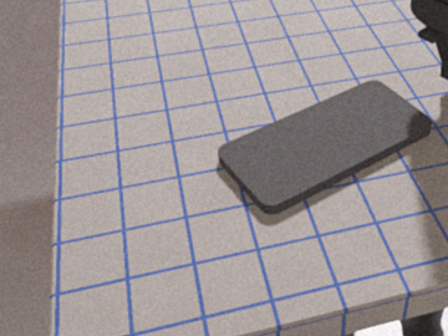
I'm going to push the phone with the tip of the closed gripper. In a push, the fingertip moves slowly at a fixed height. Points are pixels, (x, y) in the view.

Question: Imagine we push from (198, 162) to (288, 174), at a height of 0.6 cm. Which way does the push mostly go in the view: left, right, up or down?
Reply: right

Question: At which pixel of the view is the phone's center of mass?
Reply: (328, 140)

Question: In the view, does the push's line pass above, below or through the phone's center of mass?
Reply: Below it

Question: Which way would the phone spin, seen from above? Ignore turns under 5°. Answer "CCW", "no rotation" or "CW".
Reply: CCW
